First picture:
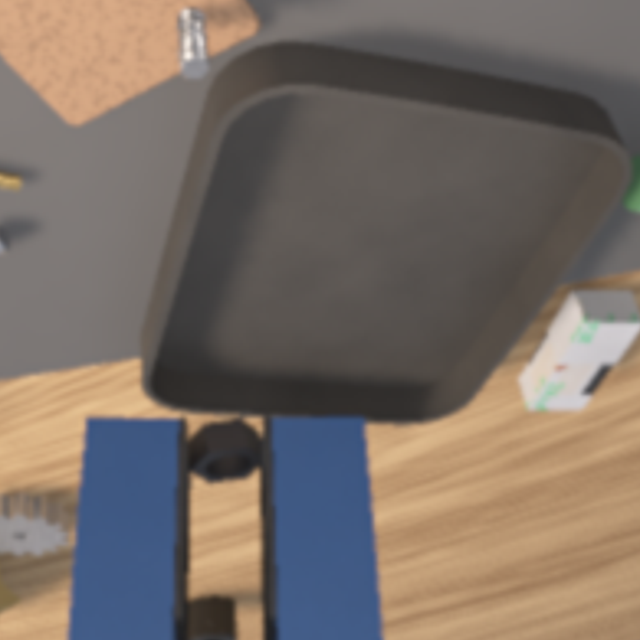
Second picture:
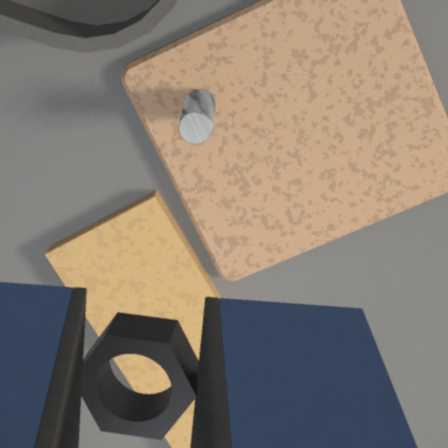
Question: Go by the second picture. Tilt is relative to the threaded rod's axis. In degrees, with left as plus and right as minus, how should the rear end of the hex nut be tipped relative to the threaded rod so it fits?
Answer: -5°
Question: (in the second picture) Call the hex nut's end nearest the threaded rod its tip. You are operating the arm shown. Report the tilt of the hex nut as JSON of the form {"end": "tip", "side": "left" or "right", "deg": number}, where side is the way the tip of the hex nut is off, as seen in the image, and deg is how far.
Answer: {"end": "tip", "side": "right", "deg": 5}
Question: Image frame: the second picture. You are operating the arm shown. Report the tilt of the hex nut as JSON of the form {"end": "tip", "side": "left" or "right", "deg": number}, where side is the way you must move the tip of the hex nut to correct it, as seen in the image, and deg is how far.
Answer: {"end": "tip", "side": "left", "deg": 5}
